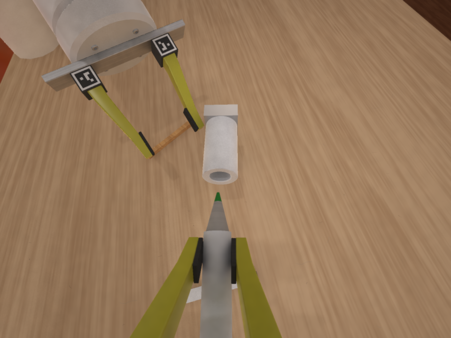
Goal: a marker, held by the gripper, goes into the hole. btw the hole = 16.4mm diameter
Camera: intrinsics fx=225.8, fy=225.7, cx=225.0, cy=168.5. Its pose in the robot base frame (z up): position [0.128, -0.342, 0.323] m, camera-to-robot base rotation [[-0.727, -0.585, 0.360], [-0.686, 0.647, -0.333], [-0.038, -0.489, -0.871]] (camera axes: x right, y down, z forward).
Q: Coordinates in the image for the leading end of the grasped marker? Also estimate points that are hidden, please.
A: (218, 192)
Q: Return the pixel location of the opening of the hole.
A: (220, 177)
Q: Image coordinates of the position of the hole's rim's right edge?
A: (230, 177)
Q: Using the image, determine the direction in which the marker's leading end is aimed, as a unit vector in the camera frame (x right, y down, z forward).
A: [0.00, -0.93, 0.38]
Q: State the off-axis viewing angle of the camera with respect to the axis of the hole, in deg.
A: 63 deg
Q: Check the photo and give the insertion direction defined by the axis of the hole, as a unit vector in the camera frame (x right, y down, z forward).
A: [0.02, -0.87, 0.49]
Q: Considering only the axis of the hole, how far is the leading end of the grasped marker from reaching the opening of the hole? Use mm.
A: 24.8 mm
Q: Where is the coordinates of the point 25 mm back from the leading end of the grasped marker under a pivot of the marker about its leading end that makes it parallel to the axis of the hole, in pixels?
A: (216, 234)
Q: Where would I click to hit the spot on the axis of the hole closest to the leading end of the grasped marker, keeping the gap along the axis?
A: (219, 208)
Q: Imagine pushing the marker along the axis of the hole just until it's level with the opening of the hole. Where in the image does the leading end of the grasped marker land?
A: (219, 157)
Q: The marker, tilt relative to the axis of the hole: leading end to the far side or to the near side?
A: near side
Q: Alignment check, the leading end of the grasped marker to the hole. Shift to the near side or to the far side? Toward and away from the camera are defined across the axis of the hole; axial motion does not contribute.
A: far side
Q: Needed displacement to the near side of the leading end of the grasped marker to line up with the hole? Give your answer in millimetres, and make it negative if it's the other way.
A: -27.9
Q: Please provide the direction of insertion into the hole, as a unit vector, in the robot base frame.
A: [0.68, -0.74, 0.00]
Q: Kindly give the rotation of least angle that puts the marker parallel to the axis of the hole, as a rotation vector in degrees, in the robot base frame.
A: [5, 5, 0]
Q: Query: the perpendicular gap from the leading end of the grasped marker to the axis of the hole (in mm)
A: 27.9 mm
